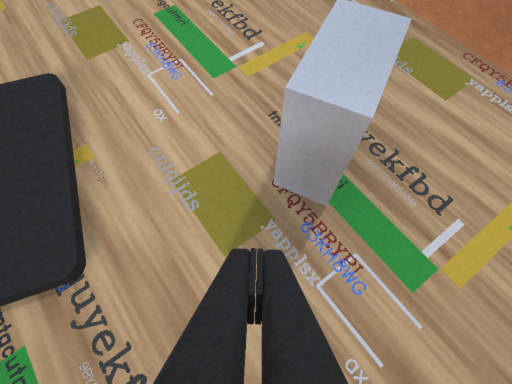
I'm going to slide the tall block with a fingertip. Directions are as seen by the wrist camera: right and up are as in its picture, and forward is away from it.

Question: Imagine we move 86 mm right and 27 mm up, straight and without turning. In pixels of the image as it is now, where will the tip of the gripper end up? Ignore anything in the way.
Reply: (505, 184)

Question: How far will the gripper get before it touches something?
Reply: All the way

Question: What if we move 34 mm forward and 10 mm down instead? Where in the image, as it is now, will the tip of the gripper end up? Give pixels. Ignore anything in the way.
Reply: (256, 267)

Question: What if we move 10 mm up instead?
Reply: (256, 233)
